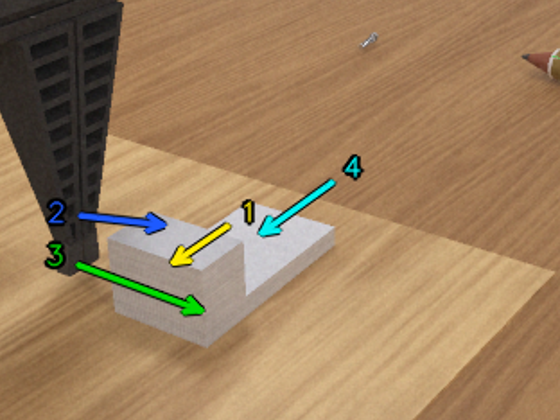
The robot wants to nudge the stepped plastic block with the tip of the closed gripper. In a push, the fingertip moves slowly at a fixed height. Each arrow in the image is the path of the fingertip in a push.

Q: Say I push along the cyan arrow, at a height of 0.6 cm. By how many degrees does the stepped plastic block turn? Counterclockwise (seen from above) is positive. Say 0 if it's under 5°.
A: 0
